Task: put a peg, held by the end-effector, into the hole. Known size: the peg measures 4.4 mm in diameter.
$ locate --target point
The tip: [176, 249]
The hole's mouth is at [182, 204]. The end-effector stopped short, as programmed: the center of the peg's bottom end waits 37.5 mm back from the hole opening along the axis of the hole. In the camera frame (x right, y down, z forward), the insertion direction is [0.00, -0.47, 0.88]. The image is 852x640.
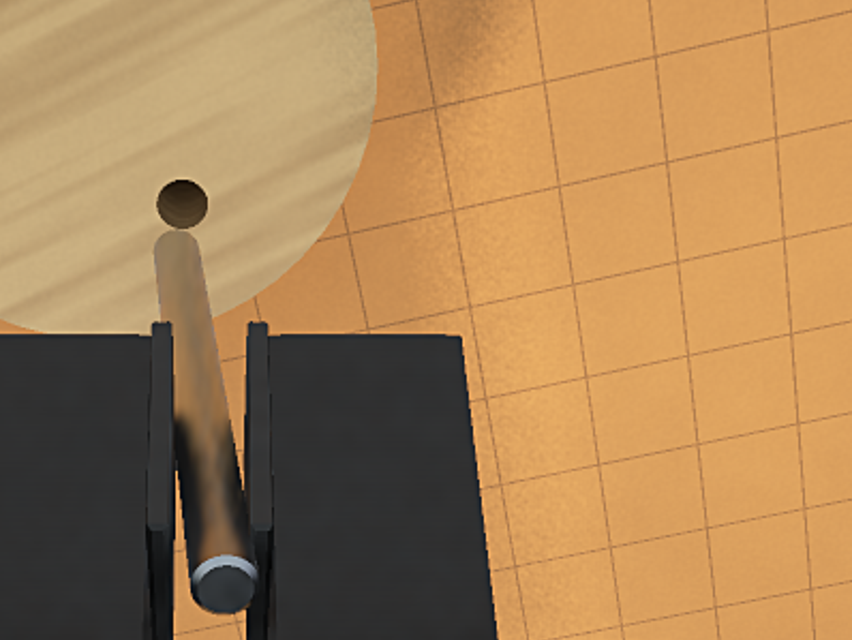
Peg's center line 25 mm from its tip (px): [191, 355]
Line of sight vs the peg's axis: 20°
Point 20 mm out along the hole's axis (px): [179, 264]
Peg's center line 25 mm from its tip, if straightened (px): [170, 355]
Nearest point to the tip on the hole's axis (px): [176, 327]
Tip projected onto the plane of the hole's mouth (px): [182, 137]

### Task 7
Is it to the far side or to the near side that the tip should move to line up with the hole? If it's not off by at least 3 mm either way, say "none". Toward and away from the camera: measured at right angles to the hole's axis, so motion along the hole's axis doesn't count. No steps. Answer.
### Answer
Far side

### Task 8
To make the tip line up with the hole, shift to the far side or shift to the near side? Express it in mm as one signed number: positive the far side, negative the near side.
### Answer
8.0

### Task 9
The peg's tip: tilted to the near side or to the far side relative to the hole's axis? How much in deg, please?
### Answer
0°

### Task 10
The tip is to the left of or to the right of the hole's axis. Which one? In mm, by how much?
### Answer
0.4 mm left

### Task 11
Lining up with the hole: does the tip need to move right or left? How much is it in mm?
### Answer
0.4 mm right

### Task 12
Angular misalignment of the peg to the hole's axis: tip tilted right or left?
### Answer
Left

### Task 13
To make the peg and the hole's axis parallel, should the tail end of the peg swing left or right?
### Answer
Left
